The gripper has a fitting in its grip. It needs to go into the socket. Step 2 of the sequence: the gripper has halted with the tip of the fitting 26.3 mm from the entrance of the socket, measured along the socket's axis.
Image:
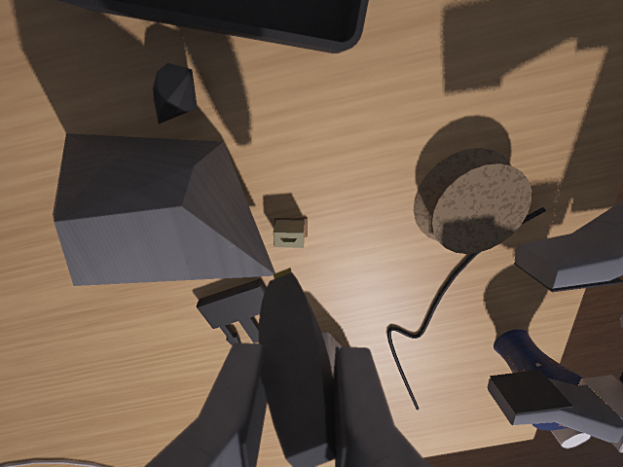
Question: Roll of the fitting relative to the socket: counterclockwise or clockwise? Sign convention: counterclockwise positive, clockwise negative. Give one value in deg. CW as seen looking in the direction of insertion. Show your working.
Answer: Across its tip, its midline runs from (274, 275) to (291, 269)
Matched to the socket, that would run from (273, 273) to (291, 271)
So it's rolled about 20° counterclockwise
Answer: 20
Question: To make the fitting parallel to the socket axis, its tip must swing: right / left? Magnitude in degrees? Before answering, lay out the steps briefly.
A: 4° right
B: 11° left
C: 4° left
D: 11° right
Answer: Tip at (282, 272)
50 mm back along its center line: (300, 383)
If it were straight, that would be at (262, 385)
The difference has a component of 36.5 px right
At about 3.74 px/mm, that's 36.5 / 3.74 = 9.8 mm
Its back end leans asin(9.8 / 50) = 11° that way, so its tip points left
Answer: D
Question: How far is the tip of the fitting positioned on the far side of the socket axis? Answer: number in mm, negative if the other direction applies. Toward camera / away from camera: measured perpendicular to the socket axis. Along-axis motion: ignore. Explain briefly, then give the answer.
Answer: Tip at (282, 272), socket at (288, 240)
Gap along the axis ≈ 26.3 mm
Pushed straight in, it lands at (288, 240)
Its miss has a component of 0.1 px to the far side
Scale that way ≈ 1.73 px/mm
Offset = 0.1 / 1.73 = 0.1 mm
Answer: 0.1
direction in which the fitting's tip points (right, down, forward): [-0.18, -0.48, 0.86]
